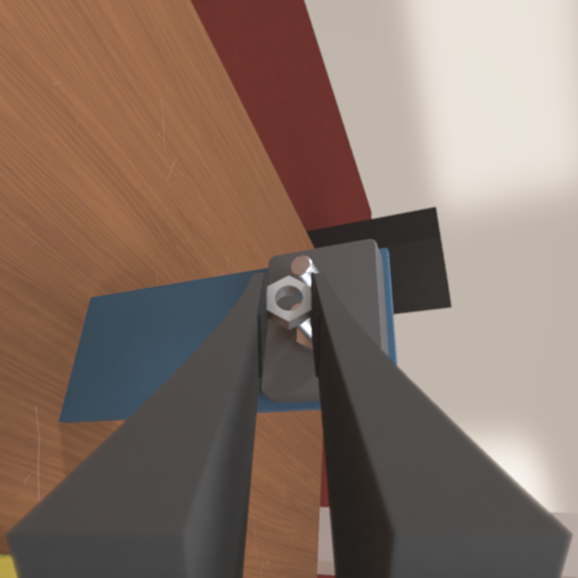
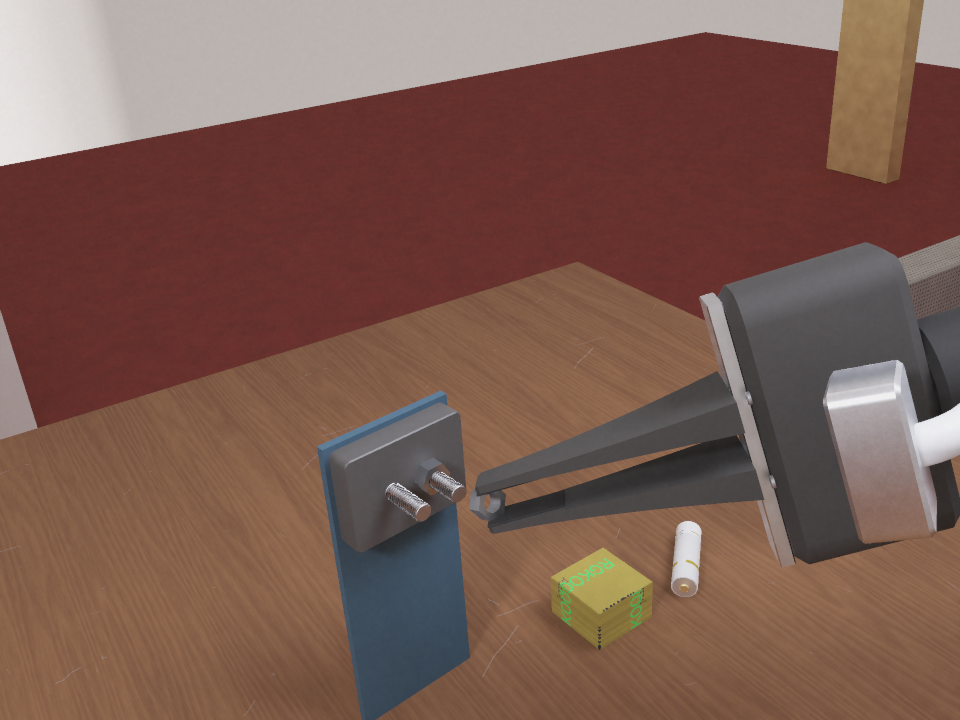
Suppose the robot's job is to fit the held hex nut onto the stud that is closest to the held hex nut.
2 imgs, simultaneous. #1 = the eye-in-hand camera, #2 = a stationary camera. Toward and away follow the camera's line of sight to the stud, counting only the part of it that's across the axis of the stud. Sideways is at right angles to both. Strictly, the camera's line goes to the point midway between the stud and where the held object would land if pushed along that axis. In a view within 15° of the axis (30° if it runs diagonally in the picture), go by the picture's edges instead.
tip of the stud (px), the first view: [299, 313]
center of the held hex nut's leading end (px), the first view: [288, 307]
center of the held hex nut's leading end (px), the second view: [482, 501]
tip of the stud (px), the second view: [459, 494]
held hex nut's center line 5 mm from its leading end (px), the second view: [489, 502]
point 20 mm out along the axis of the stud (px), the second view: [490, 515]
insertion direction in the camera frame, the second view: [-0.64, -0.32, 0.70]
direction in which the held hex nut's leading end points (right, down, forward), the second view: [-0.59, 0.03, 0.81]
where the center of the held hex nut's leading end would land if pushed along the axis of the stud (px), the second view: [464, 489]
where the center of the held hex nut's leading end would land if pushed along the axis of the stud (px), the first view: [301, 321]

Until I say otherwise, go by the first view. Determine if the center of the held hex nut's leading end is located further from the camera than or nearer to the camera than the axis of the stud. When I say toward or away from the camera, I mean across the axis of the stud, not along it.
nearer

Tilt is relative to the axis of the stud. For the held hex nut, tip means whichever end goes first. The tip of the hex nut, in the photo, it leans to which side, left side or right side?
left

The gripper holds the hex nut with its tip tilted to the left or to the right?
The tip is tilted to the left.

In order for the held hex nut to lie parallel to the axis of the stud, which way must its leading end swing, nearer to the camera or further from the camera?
nearer

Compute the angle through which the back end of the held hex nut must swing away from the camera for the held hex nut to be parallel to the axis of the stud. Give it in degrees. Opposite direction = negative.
14

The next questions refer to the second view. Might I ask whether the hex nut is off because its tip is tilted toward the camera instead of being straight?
No

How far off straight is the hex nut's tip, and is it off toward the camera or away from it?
16°, away from the camera

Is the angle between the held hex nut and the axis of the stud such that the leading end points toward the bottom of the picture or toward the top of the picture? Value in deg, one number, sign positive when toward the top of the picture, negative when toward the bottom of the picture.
-14

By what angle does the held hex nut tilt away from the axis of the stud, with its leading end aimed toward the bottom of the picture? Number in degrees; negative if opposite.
14
